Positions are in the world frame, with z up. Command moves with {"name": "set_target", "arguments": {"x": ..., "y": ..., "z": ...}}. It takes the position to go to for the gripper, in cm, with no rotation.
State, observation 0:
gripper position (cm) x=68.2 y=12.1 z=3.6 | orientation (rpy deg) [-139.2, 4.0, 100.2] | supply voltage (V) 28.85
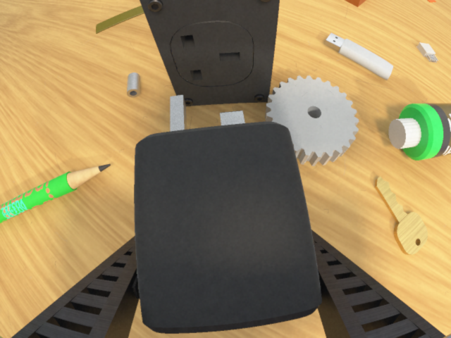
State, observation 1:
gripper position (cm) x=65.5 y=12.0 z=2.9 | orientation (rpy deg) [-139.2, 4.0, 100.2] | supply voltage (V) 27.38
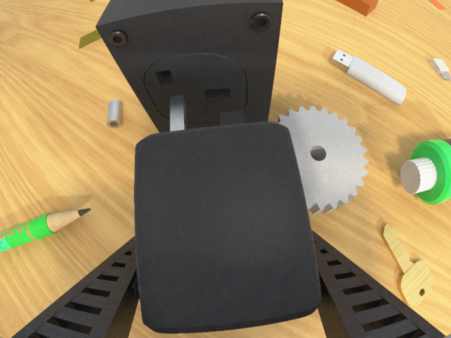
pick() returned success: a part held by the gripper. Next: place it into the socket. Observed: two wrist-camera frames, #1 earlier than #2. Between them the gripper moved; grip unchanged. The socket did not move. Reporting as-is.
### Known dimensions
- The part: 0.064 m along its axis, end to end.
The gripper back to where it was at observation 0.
{"name": "set_target", "arguments": {"x": 68.2, "y": 12.1, "z": 3.6}}
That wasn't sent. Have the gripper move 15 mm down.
{"name": "set_target", "arguments": {"x": 65.5, "y": 12.0, "z": 1.4}}
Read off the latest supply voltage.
27.38 V
